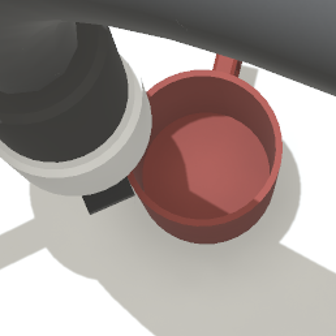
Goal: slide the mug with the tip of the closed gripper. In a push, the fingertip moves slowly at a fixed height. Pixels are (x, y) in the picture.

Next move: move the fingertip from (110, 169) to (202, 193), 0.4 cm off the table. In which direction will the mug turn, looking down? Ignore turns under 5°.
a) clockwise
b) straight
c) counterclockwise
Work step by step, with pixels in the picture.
In the picture, it goes mostly right.
The center of mass is at (207, 154). Projected to the push's height, it's at (208, 164).
The push's line passes below the center of mass.
Pushing right, below the center of mass, turns it counterclockwise.
Answer: c
